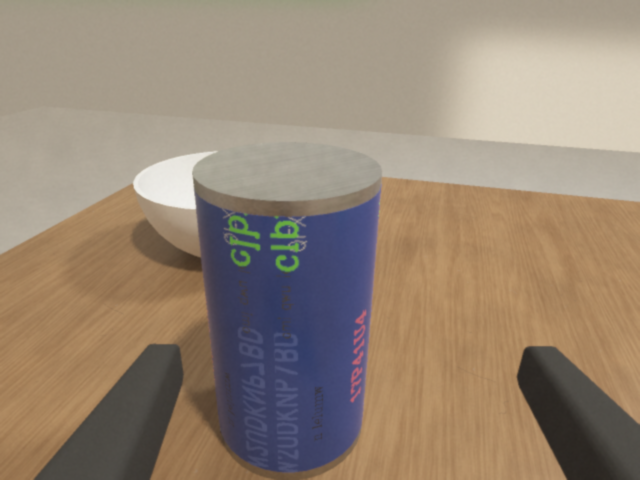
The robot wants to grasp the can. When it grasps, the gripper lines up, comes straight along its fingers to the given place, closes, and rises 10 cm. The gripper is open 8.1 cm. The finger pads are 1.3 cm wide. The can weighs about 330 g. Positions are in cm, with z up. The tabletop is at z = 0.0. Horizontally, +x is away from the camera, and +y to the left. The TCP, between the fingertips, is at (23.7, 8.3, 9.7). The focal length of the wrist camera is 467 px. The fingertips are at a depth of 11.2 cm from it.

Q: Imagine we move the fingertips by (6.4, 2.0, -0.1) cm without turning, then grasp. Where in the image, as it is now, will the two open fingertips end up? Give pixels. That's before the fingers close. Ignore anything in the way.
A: (173, 241) and (398, 243)

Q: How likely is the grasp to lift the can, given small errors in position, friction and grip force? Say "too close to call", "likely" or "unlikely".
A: likely

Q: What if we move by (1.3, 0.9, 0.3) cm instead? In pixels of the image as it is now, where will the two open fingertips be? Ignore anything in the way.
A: (159, 318) and (469, 320)

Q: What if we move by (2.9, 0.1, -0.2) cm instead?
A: (205, 299) and (478, 301)
